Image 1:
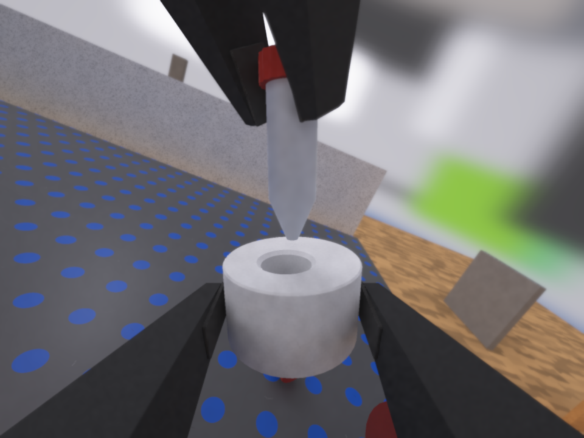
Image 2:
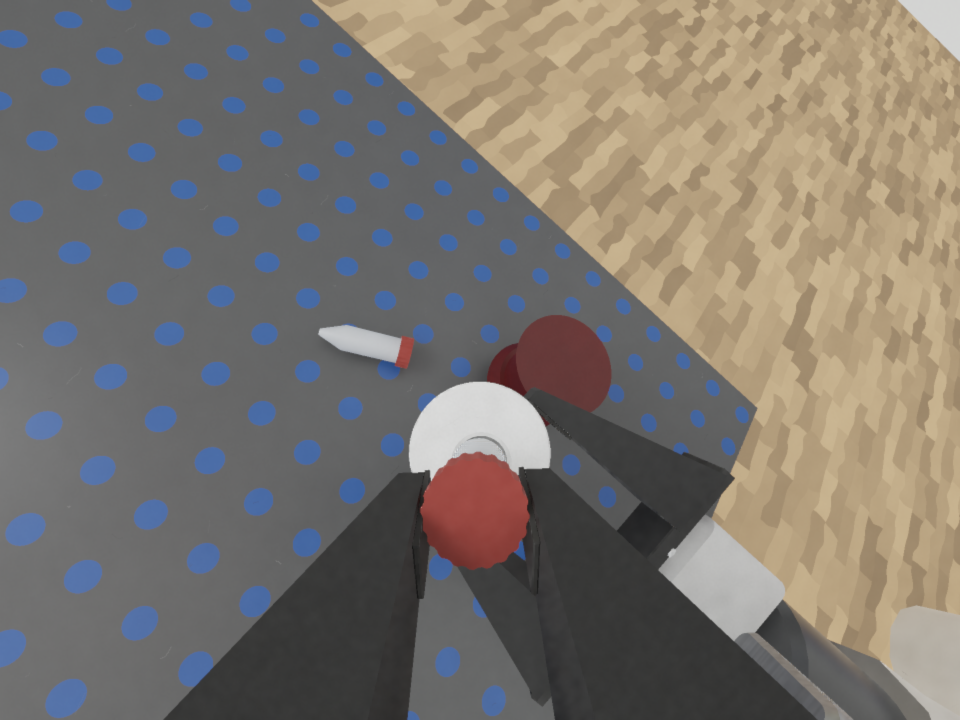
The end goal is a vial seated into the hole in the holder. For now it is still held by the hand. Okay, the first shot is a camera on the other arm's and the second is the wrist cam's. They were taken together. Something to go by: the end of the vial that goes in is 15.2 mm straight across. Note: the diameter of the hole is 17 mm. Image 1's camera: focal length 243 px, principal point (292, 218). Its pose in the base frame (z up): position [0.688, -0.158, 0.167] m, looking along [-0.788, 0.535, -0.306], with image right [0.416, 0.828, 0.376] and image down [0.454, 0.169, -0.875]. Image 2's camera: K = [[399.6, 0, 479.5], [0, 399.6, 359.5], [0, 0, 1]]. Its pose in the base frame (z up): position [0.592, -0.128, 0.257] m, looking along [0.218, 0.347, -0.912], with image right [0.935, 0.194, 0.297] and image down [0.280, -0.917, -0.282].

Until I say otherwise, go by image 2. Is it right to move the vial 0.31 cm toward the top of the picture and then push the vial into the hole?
No. That move goes the wrong way. Move the vial 0.31 cm toward the bottom of the picture. Then push it straight in.
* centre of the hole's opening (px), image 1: (286, 260)
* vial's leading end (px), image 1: (292, 238)
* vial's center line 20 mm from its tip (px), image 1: (292, 178)
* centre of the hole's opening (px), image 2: (481, 462)
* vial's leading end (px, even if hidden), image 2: (479, 456)
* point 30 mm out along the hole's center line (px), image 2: (479, 486)
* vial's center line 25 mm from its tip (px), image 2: (477, 475)
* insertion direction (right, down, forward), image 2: [0.01, 0.06, 1.00]
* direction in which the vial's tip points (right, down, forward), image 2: [0.01, 0.06, 1.00]
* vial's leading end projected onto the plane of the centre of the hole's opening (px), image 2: (479, 453)
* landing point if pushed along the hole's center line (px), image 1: (292, 257)
